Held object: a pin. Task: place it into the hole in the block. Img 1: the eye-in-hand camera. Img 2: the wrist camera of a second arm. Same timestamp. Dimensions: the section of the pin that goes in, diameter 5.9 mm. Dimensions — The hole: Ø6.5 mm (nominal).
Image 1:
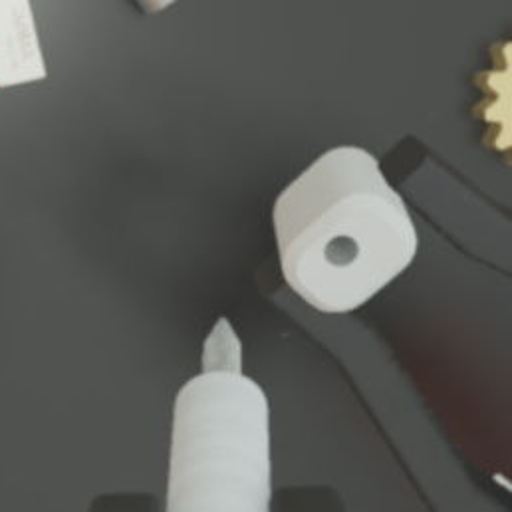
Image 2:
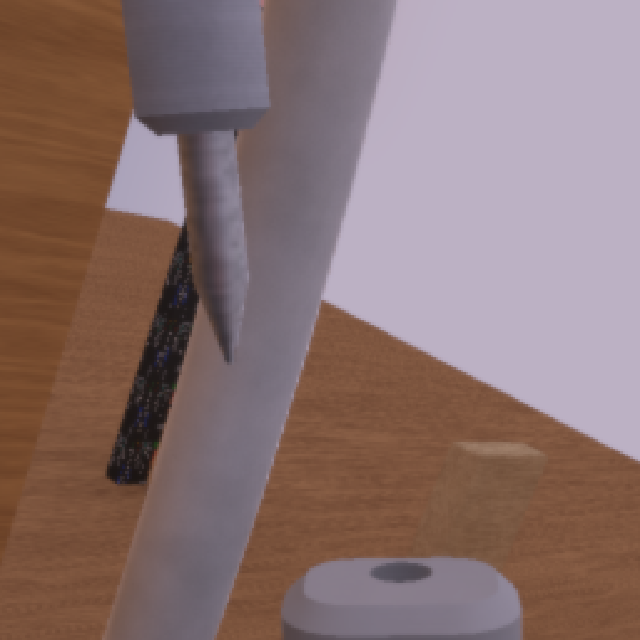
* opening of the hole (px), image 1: (341, 251)
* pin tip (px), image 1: (222, 319)
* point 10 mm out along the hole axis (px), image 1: (348, 275)
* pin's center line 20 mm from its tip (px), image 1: (221, 386)
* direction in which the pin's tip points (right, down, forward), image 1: [0.04, -0.55, 0.83]
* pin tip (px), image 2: (230, 362)
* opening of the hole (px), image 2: (401, 572)
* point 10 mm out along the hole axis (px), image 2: (399, 478)
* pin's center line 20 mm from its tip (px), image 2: (209, 172)
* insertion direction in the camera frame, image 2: [0.02, 0.95, 0.31]
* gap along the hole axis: 19.7 mm
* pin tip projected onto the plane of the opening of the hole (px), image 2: (239, 535)
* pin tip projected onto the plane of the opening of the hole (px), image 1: (219, 267)
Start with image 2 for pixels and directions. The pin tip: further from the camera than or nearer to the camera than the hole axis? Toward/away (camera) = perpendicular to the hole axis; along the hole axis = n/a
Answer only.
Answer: further
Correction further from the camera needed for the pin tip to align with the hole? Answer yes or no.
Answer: no
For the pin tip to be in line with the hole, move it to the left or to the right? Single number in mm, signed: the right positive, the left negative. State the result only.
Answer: 17.2
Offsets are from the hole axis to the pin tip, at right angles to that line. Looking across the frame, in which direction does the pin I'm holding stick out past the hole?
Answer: To the left.
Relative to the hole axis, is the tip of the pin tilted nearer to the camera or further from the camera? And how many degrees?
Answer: 0°
